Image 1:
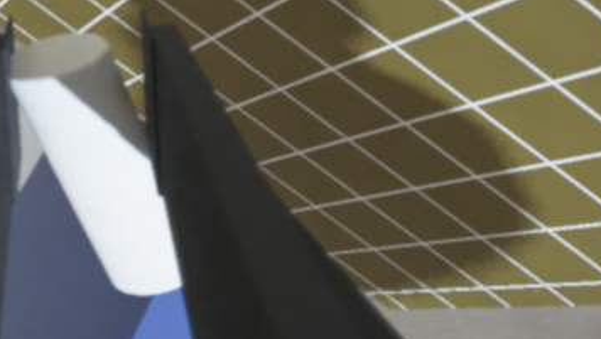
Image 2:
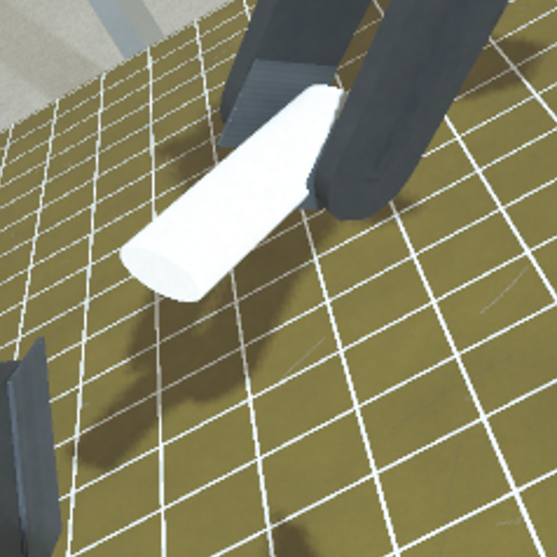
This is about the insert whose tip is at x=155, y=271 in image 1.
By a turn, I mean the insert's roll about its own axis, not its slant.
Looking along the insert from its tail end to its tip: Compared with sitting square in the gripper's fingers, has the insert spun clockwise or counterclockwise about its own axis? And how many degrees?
4° clockwise

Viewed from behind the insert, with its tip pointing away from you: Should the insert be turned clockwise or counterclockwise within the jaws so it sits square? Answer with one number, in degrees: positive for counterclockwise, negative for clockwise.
4

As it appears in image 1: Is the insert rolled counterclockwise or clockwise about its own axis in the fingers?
clockwise
